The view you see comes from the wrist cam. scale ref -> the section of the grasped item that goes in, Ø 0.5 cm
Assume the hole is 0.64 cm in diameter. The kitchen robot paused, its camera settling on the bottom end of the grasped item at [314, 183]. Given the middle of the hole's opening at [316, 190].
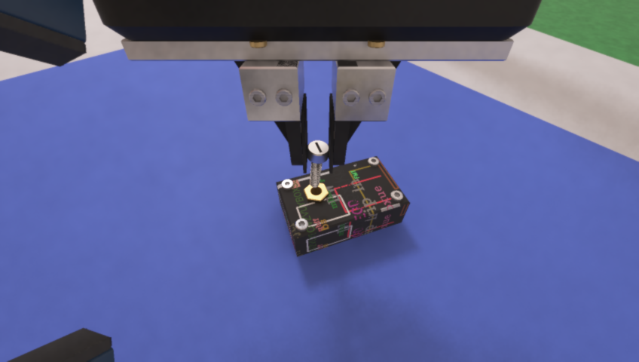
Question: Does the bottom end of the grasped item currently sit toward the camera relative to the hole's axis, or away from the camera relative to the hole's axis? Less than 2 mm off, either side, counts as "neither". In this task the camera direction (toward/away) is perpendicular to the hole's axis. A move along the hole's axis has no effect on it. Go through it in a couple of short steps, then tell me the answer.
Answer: Tip at [314, 183], hole at [316, 190]
Gap along the axis ≈ 11.7 mm
Pushed straight in, it lands at [314, 198]
Its miss has a component of 7.3 px toward the camera
Scale that way ≈ 1.5 px/mm
Offset = 7.3 / 1.5 = 4.9 mm
Final answer: toward
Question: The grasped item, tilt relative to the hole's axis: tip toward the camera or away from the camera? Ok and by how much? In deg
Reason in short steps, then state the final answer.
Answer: If it were straight, the grasped item would be seen about 40° from end-on
It's seen about 40° from end-on
Its top leans 40 - 40 = 0°
Final answer: 0°
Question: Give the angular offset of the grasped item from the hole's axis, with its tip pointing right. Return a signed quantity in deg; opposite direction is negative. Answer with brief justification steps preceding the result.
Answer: Tip at [314, 183]
20 mm back along its center line: [317, 154]
If it were straight, that would be at [313, 154]
The difference has a component of 4.0 px right
At about 2.31 px/mm, that's 4.0 / 2.31 = 1.7 mm
Its top leans asin(1.7 / 20) = 5° that way, so its tip points left
Final answer: -5
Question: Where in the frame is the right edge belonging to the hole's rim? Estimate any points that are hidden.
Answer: [322, 190]
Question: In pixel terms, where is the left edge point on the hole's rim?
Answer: [310, 191]
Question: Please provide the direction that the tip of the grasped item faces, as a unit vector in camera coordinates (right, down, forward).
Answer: [-0.09, 0.64, 0.76]
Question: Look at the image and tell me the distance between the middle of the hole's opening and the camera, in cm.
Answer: 14.1 cm
